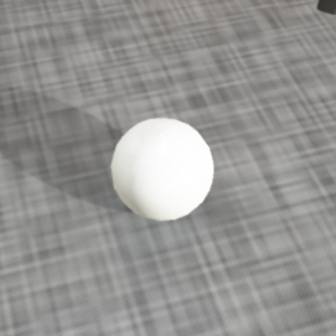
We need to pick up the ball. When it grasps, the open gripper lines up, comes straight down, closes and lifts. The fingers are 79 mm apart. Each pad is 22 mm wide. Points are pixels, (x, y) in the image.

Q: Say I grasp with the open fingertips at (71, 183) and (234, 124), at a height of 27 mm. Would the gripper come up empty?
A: No
